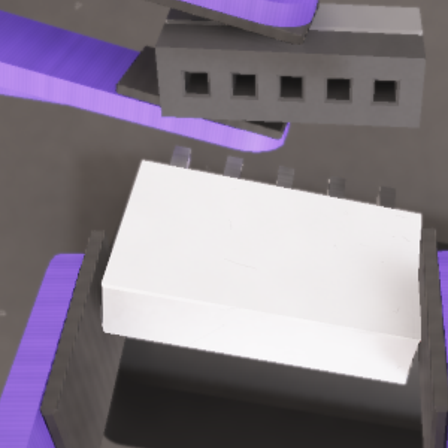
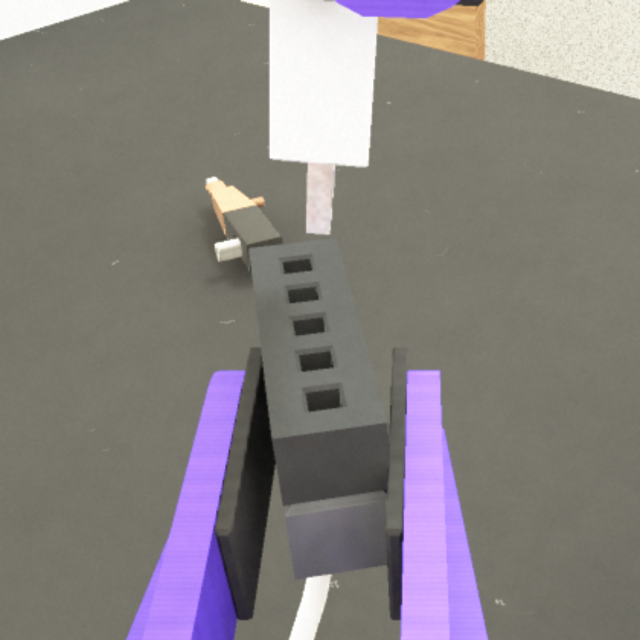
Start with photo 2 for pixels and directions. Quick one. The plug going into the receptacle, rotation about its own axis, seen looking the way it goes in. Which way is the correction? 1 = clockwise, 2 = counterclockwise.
2
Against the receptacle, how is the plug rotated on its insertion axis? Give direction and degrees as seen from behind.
Clockwise 9.4°
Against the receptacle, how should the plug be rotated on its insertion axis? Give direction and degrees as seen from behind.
Anticlockwise 9.4°
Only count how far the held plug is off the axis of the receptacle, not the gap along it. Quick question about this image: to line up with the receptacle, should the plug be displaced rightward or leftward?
It should be displaced leftward.
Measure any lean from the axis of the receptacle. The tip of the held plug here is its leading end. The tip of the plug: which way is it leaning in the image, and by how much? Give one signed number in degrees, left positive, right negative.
7.2°
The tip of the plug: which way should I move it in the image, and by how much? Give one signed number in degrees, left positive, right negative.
-7.2°
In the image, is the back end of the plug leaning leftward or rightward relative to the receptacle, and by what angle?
Rightward, 7.2°
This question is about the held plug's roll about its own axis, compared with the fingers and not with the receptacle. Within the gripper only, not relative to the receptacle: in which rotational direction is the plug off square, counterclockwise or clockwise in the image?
Clockwise
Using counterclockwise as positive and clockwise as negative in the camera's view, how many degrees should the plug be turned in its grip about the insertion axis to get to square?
+12.3°
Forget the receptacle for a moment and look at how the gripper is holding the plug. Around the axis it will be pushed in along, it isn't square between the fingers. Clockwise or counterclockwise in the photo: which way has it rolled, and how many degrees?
clockwise, 12.3 degrees
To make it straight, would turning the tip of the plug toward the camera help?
Yes
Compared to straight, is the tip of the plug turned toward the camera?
No
